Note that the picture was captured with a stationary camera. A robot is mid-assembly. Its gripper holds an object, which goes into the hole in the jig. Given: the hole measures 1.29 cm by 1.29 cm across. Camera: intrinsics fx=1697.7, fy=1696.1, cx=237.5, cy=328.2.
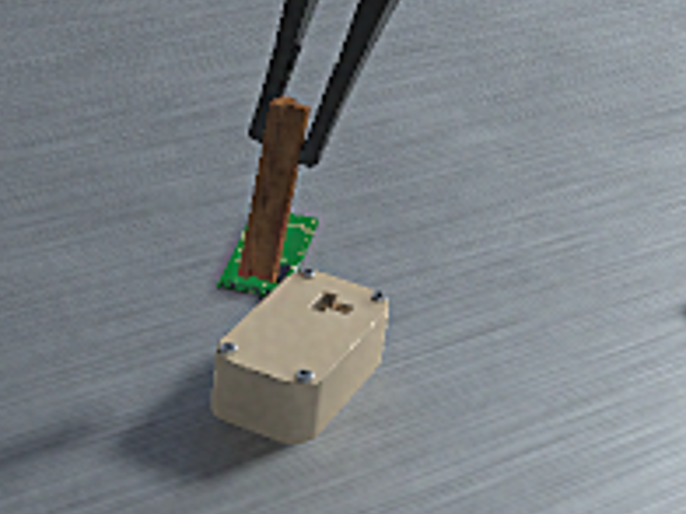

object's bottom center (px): [259, 276]
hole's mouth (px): [333, 304]
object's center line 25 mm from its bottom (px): [272, 210]
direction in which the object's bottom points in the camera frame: [-0.17, 0.89, 0.43]
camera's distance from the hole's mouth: 61.2 cm
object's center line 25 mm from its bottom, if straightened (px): [265, 213]
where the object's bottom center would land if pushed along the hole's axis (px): [255, 310]
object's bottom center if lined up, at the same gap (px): [337, 270]

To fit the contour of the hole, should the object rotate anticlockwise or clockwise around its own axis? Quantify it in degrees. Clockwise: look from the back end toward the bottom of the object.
Unclear from this view: probably between 6° clockwise and 44° anticlockwise. A closer look or another angle would help.

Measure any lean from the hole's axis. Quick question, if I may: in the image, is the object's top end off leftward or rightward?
It is off 5° rightward.

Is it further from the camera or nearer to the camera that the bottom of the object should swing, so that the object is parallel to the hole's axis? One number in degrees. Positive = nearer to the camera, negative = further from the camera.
-7

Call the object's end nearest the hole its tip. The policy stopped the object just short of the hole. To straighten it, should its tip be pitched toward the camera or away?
Its tip should be pitched away from the camera.

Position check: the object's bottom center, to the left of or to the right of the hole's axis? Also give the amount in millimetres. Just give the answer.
27.2 mm left

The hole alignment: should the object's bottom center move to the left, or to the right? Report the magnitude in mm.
27.2 mm right

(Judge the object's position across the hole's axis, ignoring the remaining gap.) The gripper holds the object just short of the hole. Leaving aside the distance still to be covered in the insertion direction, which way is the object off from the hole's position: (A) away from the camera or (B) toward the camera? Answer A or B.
B

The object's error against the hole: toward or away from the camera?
Toward
